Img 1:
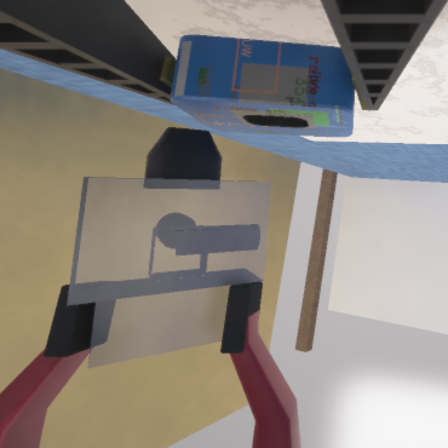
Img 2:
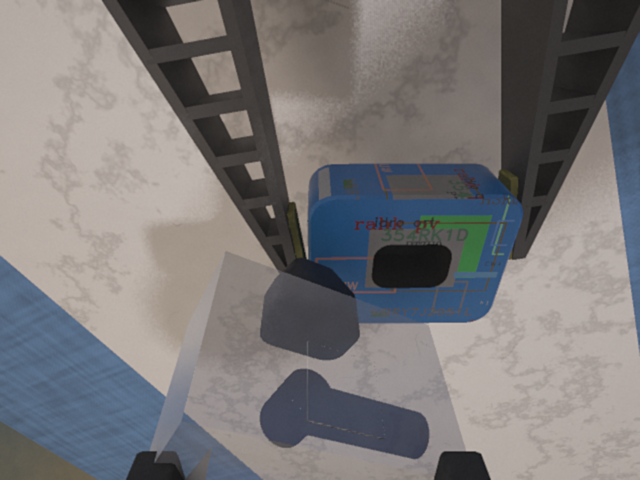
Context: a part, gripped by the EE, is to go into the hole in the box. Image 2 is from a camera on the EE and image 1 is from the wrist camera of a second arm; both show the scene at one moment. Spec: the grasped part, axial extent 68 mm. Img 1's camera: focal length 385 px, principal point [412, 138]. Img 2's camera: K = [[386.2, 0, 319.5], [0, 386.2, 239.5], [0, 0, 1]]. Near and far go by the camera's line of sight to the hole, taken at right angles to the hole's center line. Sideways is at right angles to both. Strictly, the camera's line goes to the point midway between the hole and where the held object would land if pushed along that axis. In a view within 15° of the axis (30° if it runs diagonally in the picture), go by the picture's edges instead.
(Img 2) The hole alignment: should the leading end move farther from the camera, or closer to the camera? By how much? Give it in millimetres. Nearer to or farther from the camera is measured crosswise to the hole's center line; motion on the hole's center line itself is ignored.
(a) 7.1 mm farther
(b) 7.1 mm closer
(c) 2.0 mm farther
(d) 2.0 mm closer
a
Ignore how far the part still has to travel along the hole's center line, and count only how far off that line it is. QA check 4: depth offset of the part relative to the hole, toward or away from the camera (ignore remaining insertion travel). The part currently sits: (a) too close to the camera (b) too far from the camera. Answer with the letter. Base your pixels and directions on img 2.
a
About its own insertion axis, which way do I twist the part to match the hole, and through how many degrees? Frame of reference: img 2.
Counterclockwise, through 28 degrees.
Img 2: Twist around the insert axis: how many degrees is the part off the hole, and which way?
28°, clockwise
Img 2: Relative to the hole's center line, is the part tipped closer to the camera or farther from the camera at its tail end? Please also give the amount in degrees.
farther, 5°
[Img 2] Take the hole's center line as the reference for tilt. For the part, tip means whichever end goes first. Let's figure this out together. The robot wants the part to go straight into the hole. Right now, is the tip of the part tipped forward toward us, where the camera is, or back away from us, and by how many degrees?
Forward toward us, 5 degrees.
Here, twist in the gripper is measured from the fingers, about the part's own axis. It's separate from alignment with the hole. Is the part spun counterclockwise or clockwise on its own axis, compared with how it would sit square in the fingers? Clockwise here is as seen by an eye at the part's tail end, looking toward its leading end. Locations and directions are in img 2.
clockwise
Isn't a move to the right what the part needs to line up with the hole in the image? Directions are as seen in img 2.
Yes
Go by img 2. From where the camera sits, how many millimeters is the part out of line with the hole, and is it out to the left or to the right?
27.2 mm, to the left
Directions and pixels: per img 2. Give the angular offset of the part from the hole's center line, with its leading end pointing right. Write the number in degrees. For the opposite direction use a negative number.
0
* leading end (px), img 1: [188, 130]
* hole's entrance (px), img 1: [276, 121]
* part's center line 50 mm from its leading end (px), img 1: [173, 284]
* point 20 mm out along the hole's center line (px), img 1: [271, 177]
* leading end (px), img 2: [310, 273]
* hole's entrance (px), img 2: [411, 267]
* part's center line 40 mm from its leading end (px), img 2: [310, 426]
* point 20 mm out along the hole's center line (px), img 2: [428, 319]
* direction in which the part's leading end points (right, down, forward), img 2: [-0.02, -0.63, 0.78]
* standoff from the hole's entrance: 5.2 mm
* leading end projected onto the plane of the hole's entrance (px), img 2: [310, 262]
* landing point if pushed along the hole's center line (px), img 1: [190, 115]
